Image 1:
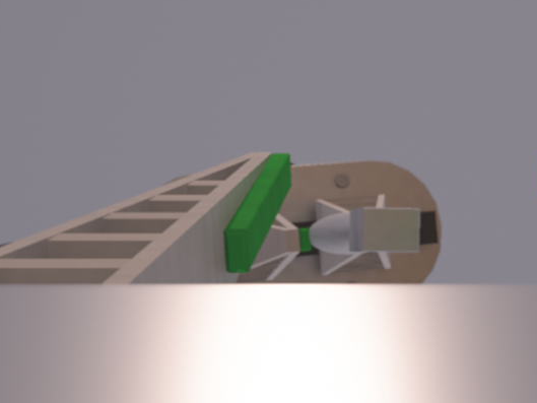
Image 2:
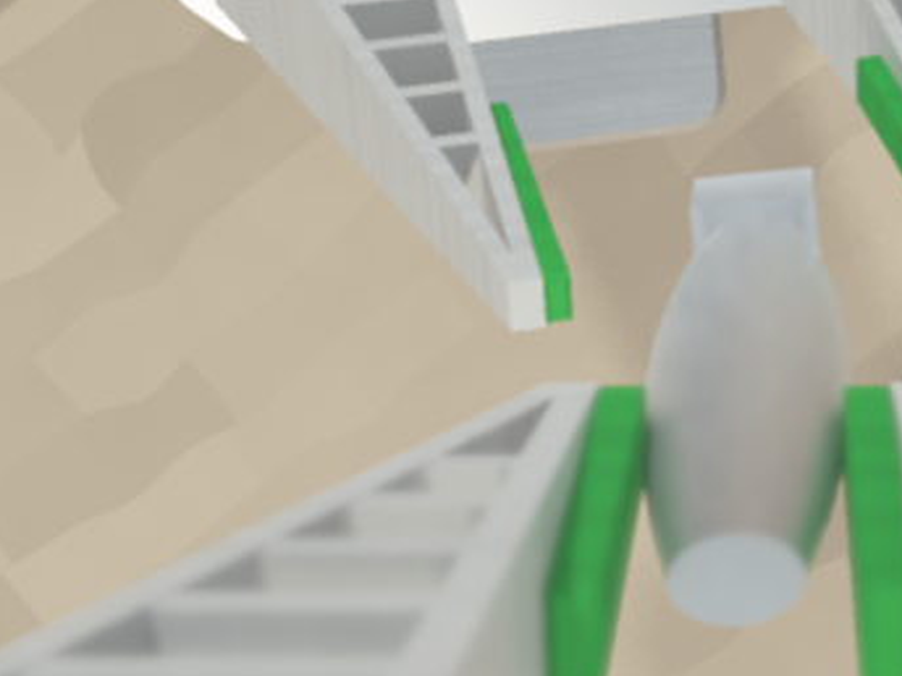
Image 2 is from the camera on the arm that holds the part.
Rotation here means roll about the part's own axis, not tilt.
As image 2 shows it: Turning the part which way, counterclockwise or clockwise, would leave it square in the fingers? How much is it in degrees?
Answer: 5.8° clockwise
